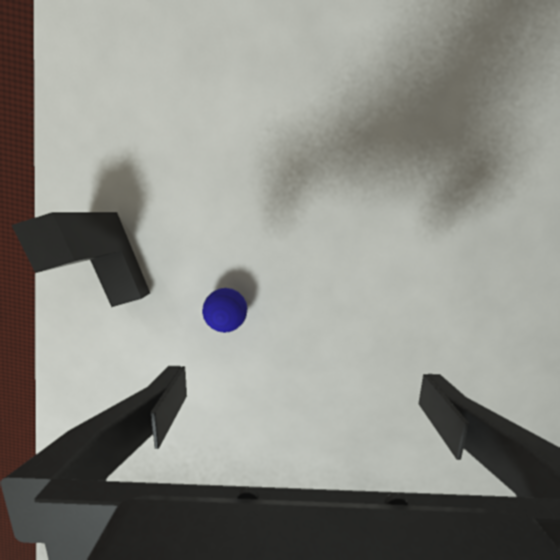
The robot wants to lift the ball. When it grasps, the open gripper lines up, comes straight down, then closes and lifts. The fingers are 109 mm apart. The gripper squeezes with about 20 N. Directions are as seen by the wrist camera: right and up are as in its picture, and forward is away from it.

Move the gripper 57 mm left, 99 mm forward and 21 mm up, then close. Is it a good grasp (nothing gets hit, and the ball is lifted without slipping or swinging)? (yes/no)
yes

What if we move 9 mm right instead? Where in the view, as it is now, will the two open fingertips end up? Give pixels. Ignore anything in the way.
(205, 381) and (439, 388)

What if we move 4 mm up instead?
(186, 373) and (420, 380)
